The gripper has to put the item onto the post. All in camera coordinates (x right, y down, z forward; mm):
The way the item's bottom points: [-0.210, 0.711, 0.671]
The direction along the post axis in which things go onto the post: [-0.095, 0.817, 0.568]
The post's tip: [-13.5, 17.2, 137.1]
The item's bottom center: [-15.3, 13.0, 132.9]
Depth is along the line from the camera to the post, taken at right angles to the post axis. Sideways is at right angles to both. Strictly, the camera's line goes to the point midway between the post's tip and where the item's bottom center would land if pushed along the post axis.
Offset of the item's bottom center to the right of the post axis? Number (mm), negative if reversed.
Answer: -2.4
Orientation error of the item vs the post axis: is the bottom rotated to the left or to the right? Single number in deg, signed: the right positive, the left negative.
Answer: -6
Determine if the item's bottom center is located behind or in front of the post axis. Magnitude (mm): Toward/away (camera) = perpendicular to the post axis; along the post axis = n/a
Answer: in front, 0.9 mm
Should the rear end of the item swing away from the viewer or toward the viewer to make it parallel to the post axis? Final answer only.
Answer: away
